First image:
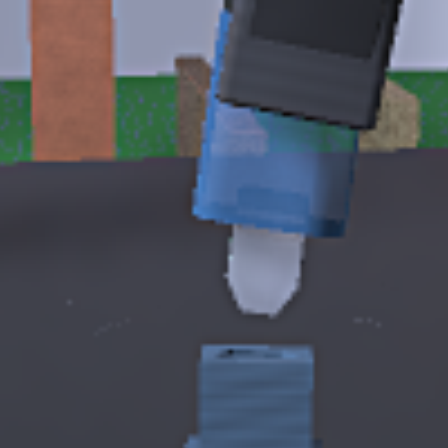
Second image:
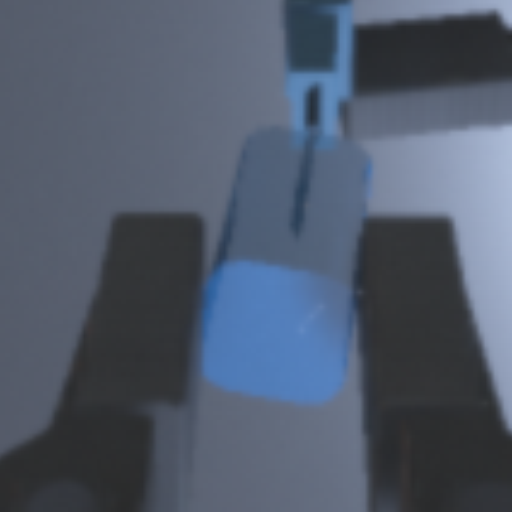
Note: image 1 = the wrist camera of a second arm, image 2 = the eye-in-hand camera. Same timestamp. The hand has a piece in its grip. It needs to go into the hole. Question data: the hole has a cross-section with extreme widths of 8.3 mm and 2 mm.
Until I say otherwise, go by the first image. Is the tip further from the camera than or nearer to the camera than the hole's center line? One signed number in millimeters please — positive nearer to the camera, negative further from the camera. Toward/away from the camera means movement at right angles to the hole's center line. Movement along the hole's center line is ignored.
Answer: 0.0
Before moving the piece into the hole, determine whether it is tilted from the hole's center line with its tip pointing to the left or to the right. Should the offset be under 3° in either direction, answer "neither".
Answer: Left
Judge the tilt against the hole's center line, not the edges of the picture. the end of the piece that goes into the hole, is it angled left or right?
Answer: left
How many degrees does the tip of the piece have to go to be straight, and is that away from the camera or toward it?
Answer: 4°, away from the camera
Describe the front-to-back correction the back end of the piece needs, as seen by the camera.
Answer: Leaning toward the camera
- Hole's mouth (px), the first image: (257, 353)
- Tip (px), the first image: (258, 312)
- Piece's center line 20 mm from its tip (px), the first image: (285, 119)
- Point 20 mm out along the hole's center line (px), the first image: (261, 162)
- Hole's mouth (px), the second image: (313, 110)
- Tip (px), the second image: (312, 136)
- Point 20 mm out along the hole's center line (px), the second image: (304, 243)
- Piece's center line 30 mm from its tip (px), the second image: (276, 333)
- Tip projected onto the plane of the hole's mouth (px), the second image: (313, 110)
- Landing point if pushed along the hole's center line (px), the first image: (257, 353)
